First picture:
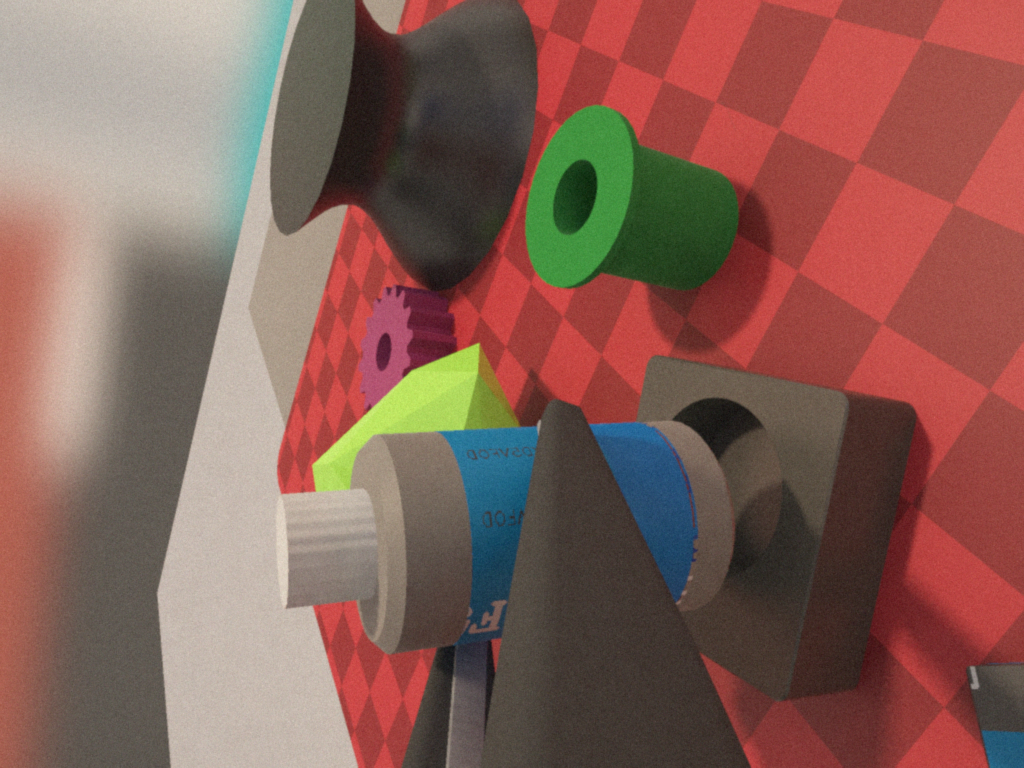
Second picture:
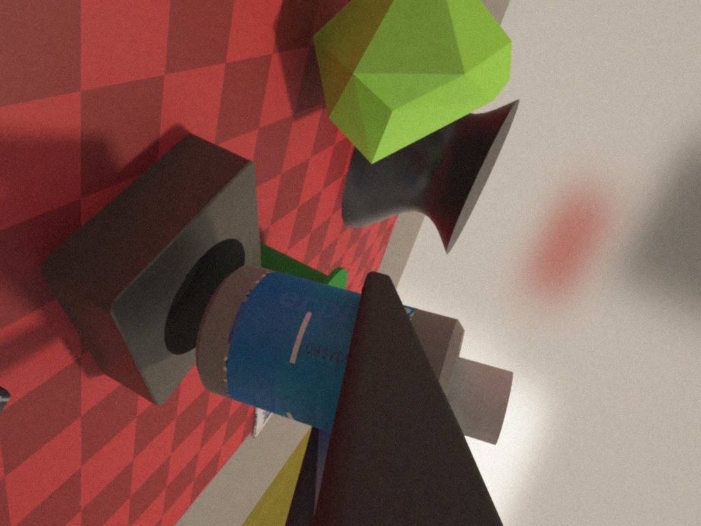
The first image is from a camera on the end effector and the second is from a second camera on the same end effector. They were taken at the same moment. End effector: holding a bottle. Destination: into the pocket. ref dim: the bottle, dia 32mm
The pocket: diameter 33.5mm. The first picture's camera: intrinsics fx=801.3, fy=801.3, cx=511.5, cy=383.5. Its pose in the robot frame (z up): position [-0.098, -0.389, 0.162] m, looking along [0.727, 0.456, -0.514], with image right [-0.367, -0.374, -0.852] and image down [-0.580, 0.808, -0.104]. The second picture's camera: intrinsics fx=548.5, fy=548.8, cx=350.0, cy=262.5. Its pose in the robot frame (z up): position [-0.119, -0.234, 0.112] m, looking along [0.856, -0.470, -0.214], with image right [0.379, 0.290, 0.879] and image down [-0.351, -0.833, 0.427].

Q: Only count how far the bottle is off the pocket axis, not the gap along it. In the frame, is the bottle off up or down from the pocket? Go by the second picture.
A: down

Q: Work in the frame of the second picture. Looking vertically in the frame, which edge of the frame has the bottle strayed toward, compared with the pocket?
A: The bottom edge

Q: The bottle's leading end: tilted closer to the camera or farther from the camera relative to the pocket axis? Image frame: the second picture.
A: Farther

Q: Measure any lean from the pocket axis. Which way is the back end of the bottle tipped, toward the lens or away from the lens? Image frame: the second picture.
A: Toward the lens

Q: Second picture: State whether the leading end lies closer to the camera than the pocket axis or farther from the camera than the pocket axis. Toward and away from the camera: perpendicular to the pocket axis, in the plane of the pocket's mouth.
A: Closer

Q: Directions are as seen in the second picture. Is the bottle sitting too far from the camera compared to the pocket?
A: No

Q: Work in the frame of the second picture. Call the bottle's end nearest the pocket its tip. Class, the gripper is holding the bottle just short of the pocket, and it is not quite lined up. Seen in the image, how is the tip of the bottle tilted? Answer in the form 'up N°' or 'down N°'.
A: down 11°

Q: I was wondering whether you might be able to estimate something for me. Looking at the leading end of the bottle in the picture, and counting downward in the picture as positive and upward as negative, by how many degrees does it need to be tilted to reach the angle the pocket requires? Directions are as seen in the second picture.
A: -11°

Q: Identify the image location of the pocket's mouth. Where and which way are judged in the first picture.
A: (709, 487)

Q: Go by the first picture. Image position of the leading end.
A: (684, 512)

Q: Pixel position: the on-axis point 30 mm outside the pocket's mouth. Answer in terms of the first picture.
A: (578, 480)

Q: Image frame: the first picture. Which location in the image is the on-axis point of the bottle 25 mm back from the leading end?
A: (552, 525)

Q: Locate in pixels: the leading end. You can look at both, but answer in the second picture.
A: (227, 325)

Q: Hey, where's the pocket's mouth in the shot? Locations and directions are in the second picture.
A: (207, 296)

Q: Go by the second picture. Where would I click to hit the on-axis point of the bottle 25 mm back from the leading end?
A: (322, 354)

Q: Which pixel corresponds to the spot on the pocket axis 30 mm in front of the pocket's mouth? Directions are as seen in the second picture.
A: (307, 349)

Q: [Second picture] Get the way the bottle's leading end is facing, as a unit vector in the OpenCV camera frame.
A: [-0.94, -0.23, 0.25]

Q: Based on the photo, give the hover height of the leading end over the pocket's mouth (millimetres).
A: 10.8

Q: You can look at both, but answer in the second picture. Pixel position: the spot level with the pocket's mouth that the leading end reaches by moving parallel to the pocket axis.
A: (191, 306)

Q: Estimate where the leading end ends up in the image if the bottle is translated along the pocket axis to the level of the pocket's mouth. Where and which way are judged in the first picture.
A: (728, 514)
